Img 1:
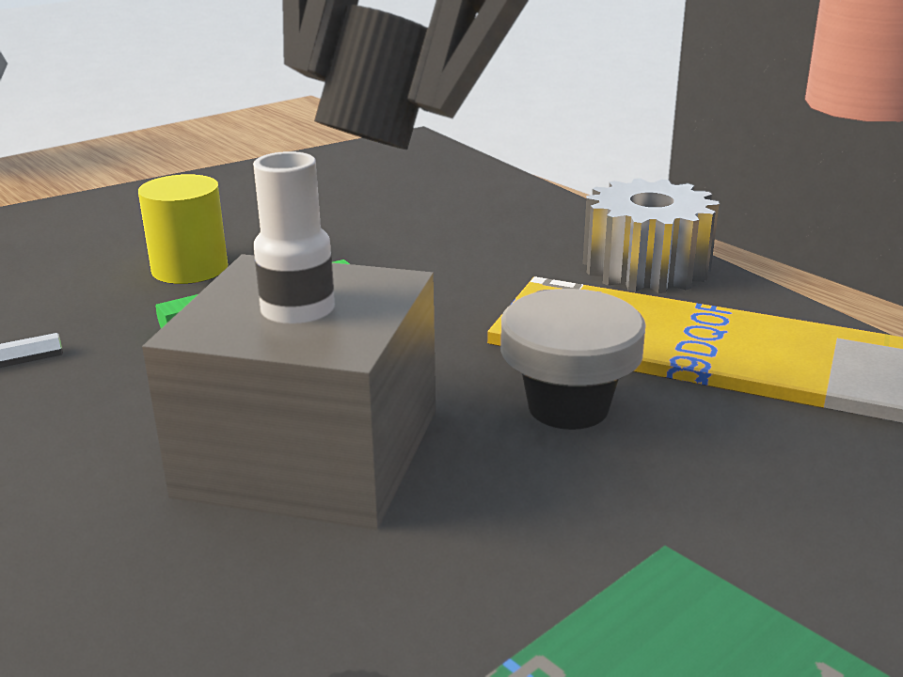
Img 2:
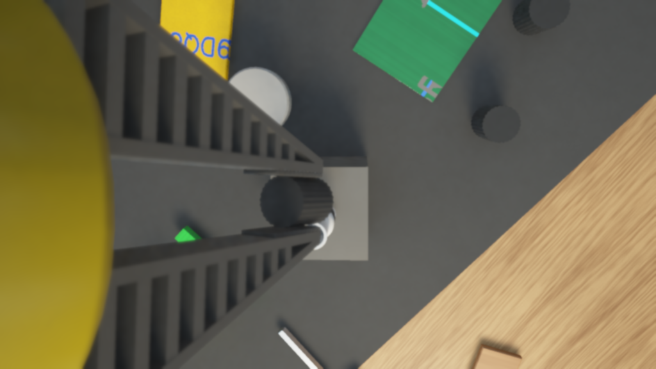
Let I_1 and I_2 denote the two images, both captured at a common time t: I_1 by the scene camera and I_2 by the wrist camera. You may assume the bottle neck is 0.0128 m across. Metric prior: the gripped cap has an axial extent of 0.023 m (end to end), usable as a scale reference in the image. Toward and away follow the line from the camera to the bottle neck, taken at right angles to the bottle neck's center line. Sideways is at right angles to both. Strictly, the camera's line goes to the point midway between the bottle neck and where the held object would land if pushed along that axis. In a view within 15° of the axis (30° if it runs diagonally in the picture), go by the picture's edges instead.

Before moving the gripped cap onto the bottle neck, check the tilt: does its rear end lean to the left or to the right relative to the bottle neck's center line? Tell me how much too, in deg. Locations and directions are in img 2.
27 degrees left
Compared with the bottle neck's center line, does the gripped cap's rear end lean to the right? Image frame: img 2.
no
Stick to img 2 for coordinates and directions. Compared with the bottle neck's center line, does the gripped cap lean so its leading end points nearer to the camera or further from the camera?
further
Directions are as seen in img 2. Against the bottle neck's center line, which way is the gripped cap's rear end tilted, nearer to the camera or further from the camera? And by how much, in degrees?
2 degrees nearer
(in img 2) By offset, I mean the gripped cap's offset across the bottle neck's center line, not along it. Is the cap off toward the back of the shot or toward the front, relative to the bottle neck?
Toward the front
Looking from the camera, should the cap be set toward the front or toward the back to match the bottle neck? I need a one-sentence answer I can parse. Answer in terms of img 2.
It should be set toward the back.
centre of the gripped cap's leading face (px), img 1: (361, 135)
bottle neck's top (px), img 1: (284, 160)
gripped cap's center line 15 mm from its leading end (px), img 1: (381, 61)
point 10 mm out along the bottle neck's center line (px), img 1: (280, 113)
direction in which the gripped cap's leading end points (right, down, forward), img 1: [-0.28, 0.95, 0.12]
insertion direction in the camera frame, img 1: [0.01, 0.88, 0.47]
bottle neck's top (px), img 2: (312, 235)
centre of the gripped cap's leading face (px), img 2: (312, 200)
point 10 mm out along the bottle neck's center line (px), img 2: (309, 243)
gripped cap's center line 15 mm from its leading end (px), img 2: (293, 201)
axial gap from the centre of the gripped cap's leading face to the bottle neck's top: 7 mm
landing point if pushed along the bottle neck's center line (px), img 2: (314, 196)
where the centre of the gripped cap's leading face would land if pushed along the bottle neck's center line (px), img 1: (362, 169)
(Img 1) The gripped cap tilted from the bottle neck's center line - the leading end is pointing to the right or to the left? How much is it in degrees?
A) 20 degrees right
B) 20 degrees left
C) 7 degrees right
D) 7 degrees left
B
